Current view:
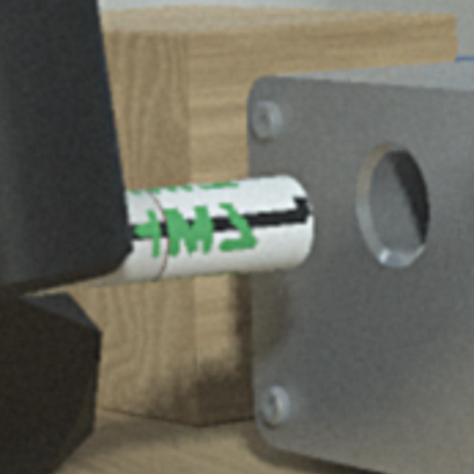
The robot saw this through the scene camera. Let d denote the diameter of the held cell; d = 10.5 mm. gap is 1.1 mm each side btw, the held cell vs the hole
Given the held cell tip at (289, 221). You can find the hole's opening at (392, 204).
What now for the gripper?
Shift the held cell 0.8 mm up in the image. Then push it straight in.
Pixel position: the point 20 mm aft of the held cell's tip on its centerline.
(141, 236)
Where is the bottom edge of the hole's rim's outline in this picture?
(397, 257)
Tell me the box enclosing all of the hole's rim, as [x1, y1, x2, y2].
[361, 150, 424, 257]
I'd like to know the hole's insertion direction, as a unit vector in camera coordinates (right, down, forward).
[0.84, -0.07, 0.54]
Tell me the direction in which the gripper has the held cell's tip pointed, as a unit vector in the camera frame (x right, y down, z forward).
[0.84, -0.07, 0.53]
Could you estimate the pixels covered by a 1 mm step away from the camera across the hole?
4.9
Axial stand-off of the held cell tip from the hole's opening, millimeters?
14.7 mm
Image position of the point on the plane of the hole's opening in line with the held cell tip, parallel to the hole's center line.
(393, 211)
